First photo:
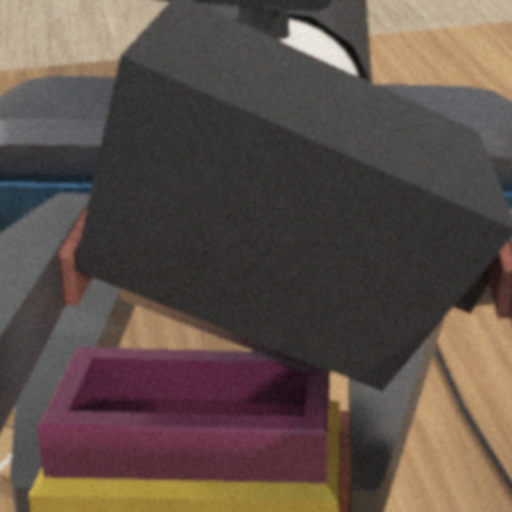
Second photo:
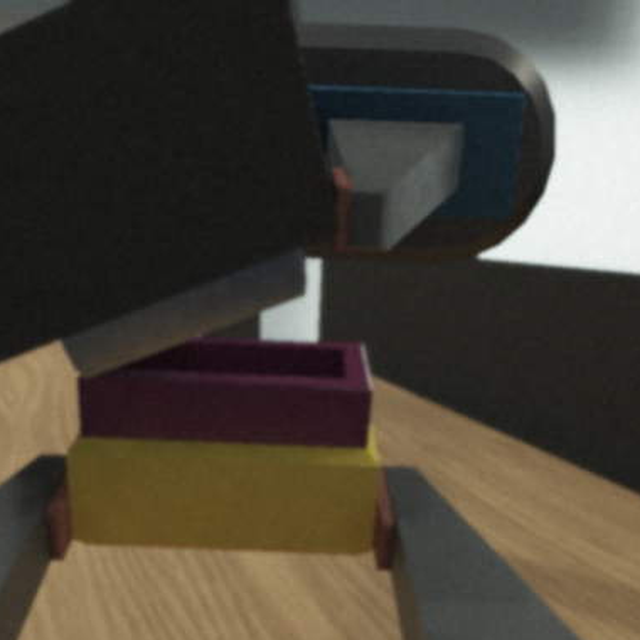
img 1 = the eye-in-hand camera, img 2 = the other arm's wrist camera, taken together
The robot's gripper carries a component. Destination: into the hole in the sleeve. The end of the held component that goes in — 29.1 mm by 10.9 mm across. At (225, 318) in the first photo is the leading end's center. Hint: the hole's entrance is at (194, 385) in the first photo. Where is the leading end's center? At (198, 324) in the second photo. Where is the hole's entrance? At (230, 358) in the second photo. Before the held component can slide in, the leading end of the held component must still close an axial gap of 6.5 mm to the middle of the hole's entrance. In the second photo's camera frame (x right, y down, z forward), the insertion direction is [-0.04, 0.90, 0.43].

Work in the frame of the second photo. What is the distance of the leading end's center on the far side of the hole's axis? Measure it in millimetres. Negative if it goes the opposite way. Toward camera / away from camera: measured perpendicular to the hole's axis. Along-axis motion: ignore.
-6.5

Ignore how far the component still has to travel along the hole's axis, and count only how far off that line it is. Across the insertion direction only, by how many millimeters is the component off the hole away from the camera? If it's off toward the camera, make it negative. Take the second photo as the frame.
-6.5 mm

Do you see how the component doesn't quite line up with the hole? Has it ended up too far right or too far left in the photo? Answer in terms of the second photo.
It's ended up too far left.

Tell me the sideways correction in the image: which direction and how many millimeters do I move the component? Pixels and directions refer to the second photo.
Right, 4.0 mm
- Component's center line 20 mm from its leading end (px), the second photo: (125, 162)
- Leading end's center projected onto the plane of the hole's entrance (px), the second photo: (198, 374)

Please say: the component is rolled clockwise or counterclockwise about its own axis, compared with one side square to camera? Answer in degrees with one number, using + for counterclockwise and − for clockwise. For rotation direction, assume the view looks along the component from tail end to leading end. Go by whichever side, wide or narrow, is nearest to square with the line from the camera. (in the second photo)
-12.5

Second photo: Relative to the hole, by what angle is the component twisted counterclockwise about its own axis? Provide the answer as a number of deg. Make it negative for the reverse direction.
0.0
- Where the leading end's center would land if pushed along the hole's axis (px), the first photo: (226, 357)
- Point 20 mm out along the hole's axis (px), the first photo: (188, 252)
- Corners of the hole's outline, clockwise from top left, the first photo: (92, 357), (309, 362), (305, 416), (67, 411)
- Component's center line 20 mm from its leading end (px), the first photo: (283, 197)

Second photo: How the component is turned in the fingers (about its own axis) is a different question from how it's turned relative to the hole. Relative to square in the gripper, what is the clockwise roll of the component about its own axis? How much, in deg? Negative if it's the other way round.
-0.1

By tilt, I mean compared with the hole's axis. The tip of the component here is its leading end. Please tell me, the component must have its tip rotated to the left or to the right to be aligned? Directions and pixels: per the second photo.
To the left.
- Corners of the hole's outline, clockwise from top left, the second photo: (122, 339), (343, 348), (347, 379), (105, 368)
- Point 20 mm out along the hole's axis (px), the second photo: (231, 201)
